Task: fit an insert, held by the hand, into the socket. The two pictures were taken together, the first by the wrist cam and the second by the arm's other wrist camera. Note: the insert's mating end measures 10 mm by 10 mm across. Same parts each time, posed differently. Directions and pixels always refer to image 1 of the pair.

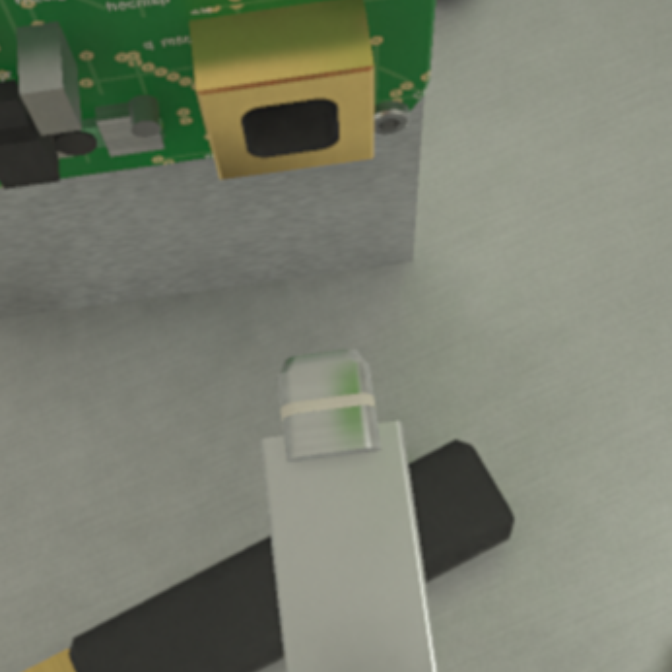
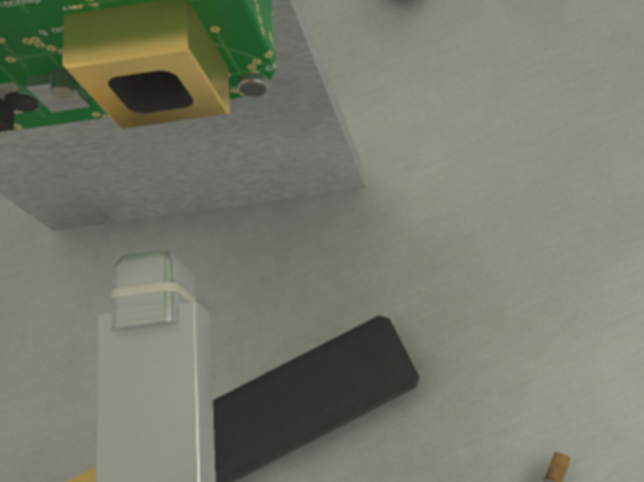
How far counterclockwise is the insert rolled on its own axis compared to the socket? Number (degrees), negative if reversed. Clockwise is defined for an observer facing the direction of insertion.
0

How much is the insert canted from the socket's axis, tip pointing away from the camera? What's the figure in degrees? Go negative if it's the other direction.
0

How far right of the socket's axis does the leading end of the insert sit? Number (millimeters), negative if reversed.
0
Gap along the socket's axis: 30 mm

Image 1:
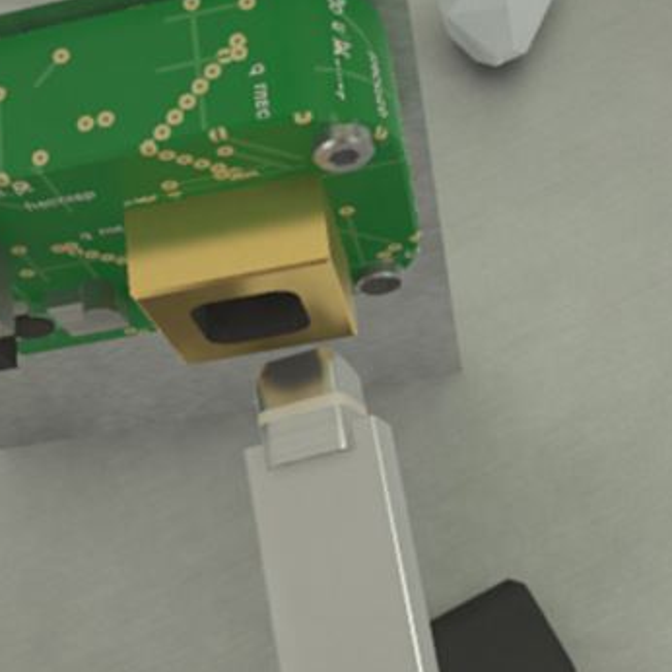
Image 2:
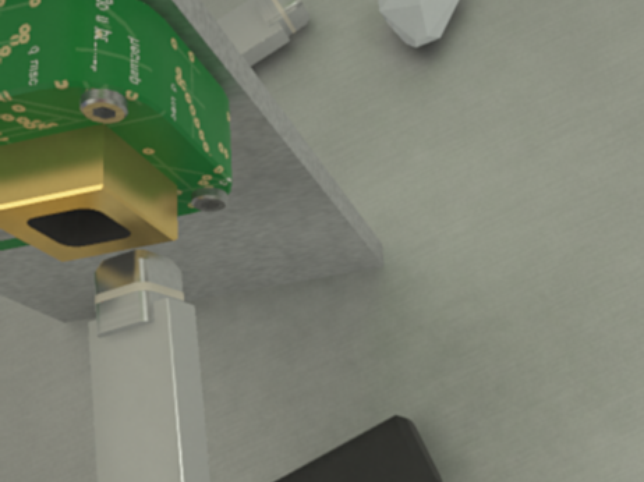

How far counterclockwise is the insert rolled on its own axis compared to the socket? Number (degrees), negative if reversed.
11

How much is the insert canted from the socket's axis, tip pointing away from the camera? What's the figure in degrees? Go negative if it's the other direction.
-3

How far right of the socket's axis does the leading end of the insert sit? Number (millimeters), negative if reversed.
5
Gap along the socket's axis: 2 mm
